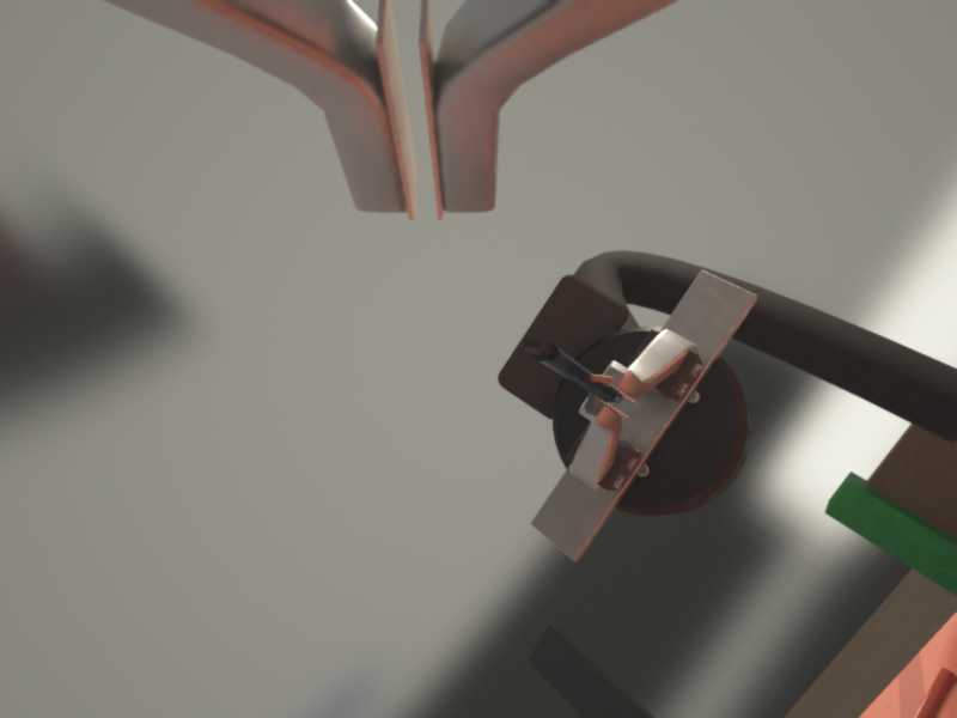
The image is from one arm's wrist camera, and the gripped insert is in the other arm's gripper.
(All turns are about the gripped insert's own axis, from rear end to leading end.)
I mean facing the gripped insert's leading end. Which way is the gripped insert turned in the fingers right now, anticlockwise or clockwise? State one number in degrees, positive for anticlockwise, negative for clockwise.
24
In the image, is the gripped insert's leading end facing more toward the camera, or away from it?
Toward
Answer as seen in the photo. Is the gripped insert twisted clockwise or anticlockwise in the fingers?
Anticlockwise
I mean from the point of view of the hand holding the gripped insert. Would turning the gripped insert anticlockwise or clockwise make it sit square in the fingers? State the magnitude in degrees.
Anticlockwise, 24 degrees
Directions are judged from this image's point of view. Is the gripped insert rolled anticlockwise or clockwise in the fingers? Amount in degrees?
Anticlockwise, 24 degrees
